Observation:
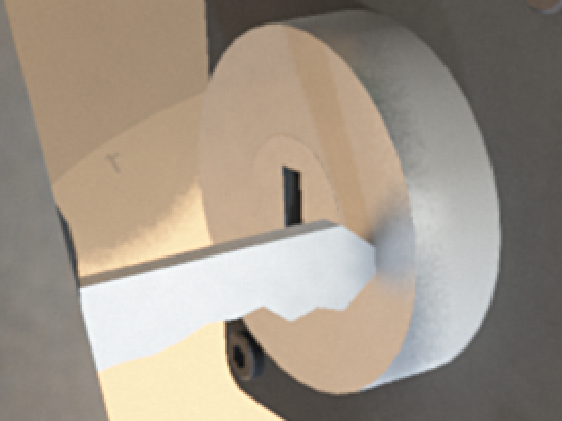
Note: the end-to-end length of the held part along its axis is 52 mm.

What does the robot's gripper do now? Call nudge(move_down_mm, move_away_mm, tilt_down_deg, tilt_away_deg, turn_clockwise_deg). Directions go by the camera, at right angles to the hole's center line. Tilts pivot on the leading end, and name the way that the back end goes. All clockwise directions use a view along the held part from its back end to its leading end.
nudge(-5.0, 8.7, 0, 0, 0)
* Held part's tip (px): (366, 257)
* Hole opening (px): (293, 211)
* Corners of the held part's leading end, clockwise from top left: (357, 240), (375, 247), (375, 273), (358, 265)
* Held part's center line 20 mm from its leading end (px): (135, 315)
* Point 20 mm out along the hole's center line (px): (77, 263)
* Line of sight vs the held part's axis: 56.2 deg
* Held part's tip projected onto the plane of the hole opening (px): (368, 256)
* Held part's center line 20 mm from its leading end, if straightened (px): (136, 317)
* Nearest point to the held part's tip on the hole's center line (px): (292, 211)
